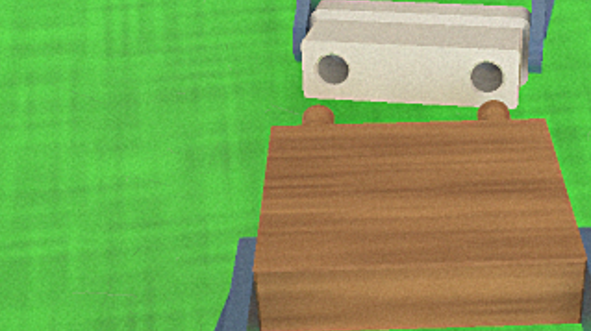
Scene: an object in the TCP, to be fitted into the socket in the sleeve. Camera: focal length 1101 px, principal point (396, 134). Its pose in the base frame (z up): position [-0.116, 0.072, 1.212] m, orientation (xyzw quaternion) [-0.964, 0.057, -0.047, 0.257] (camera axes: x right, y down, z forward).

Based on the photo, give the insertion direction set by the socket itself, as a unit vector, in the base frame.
[0.29, 0.78, -0.55]
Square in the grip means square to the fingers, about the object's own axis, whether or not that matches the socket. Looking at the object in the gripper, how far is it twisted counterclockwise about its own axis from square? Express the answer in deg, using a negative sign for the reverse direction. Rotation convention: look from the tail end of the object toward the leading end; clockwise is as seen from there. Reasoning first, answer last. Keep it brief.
Across its leading end, its midline runs from (303, 117) to (508, 111)
Square in the fingers, that would run from (303, 117) to (508, 111)
So it's rolled about 0°
So: 0
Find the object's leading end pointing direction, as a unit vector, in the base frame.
[0.11, 0.87, -0.49]
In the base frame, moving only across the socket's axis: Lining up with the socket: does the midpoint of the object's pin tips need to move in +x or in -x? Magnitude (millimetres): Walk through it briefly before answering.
Move right ≈ -2.0 mm, along [0.90, -0.42, -0.11]
Move away from the camera ≈ 3.0 mm, along [-0.32, -0.47, -0.83]
x: -2.0 × 0.9 + 3.0 × -0.32 = -2.8 mm
So: -x, 2.8 mm
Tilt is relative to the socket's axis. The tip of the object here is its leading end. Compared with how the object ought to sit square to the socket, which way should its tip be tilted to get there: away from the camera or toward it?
Away from the camera
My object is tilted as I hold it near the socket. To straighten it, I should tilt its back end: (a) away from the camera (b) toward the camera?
b
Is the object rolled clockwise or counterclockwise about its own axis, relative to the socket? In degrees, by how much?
0°
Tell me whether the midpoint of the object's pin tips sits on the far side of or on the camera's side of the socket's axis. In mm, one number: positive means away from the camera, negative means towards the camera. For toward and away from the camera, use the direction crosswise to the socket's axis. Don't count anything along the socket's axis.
-3.0
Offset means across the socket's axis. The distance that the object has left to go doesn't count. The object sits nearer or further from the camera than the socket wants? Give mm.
Nearer, 3.0 mm.
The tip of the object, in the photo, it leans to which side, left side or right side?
left
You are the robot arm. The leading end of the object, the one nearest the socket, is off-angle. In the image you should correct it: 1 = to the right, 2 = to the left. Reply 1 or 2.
1
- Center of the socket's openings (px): (408, 74)
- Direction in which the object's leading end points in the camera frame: [-0.03, -0.51, 0.86]
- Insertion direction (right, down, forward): [0.15, -0.42, 0.90]
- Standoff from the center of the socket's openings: 24.2 mm
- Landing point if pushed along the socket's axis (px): (423, 64)
